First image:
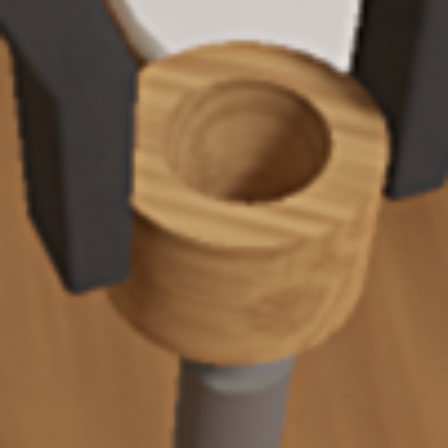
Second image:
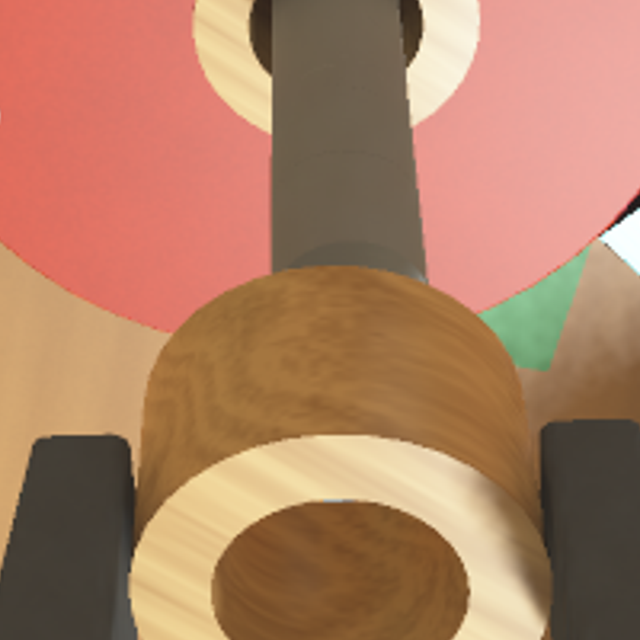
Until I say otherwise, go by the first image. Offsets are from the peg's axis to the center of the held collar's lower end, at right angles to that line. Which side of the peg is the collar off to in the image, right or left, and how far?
Left, 1.8 mm
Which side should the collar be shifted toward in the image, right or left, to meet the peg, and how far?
Right, 1.8 mm
